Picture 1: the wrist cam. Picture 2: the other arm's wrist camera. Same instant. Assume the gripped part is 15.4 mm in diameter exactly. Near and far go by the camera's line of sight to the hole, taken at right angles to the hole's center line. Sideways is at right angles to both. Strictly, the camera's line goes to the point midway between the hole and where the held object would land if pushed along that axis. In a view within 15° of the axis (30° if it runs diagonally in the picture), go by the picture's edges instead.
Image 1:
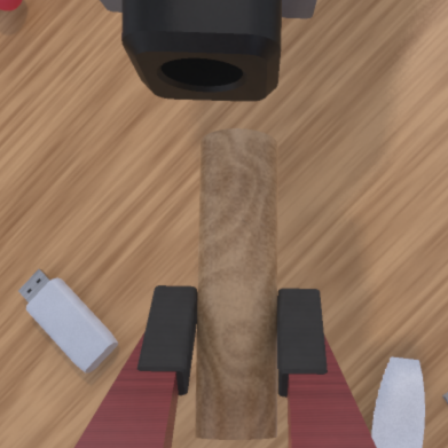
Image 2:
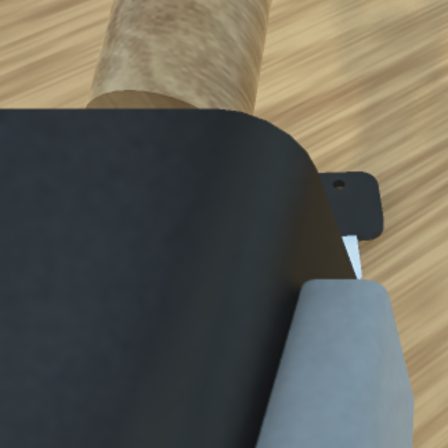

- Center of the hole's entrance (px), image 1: (202, 76)
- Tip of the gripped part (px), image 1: (239, 144)
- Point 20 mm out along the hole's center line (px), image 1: (200, 180)
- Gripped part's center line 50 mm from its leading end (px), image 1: (236, 398)
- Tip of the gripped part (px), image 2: (167, 144)
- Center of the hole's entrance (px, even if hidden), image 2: (196, 209)
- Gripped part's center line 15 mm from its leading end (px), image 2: (190, 36)
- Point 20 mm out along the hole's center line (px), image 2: (240, 69)
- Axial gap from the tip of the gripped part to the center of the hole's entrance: 12.1 mm
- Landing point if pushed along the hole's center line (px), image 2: (136, 232)
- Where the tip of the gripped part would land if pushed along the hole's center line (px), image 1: (240, 83)
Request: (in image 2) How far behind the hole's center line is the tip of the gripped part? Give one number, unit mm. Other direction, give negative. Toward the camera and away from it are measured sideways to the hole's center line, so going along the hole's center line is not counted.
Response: 6.7
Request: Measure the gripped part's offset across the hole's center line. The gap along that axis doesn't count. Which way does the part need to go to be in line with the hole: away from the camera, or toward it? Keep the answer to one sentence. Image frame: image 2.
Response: It needs to go toward the camera.
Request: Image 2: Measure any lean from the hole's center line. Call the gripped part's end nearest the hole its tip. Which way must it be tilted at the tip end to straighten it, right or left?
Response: left
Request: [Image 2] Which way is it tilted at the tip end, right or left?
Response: right
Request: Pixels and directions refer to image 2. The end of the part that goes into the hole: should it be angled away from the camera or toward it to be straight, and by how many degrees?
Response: Toward the camera, 6°
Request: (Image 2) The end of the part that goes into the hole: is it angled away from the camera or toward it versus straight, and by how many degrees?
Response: Away from the camera, 6°
